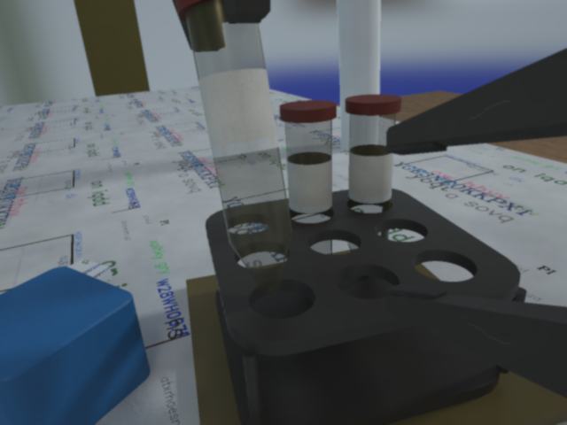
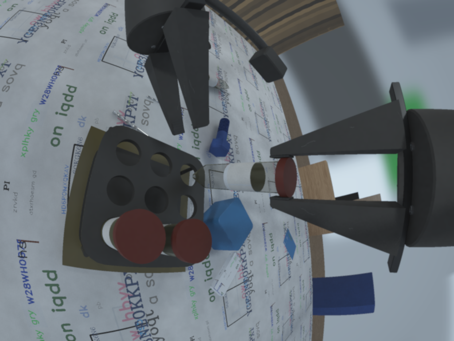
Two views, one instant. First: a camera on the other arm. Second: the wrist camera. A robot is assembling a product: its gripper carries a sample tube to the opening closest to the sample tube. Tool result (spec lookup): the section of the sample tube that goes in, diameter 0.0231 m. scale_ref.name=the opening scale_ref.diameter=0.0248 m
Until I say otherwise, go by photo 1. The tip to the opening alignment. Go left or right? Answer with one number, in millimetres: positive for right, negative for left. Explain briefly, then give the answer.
Tip at (270, 289), opening at (282, 297)
Gap along the axis ≈ 3.3 mm
Pushed straight in, it lands at (270, 296)
Its miss has a component of 11.2 px left
Scale that way ≈ 2.68 px/mm
Offset = 11.2 / 2.68 = 4.2 mm
Final answer: 4.2
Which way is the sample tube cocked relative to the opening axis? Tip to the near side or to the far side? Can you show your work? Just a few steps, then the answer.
If it were straight, the sample tube would be seen about 56° from end-on
It's seen about 69° from end-on
Its rear end leans 69 - 56 = 13° to the far side, so its tip points to the near side
Final answer: near side
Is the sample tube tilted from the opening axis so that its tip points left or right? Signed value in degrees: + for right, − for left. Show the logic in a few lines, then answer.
Tip at (270, 289)
50 mm back along its center line: (246, 155)
If it were straight, that would be at (260, 159)
The difference has a component of 14.5 px left
At about 2.99 px/mm, that's 14.5 / 2.99 = 4.8 mm
Its rear end leans asin(4.8 / 50) = 6° that way, so its tip points right
Final answer: 6
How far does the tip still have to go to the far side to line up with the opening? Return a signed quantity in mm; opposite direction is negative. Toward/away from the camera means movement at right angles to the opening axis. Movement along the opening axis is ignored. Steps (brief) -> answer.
Photo 1: tip at (270, 289), opening at (282, 297)
Photo 2: tip at (194, 176), opening at (189, 174)
Let g be the gap along the axis, d the offset away from photo 1's camera, and s the offset to the right in photo 1
s ≈ -4.2 mm
In photo 1 it looks 3.1 mm out along the axis: 0.81 g + 0.58 d + 0.01 s = 3.1
In photo 2 it looks 3.9 mm out along the axis: 0.65 g - 0.54 d - 0.53 s = 3.9
Solving: g = 3.3 mm, d = 0.8 mm
Final answer: -0.8
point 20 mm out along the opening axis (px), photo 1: (279, 250)
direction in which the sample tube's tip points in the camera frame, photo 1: [0.16, 0.97, 0.19]
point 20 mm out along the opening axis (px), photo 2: (202, 169)
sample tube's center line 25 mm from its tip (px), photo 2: (211, 176)
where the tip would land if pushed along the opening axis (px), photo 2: (192, 177)
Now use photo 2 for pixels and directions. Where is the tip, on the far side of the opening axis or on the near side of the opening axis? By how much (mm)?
far side, 2.4 mm
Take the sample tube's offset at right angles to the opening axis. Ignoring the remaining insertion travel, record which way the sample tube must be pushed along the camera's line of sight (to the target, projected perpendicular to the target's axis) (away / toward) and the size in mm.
Toward, 2.4 mm
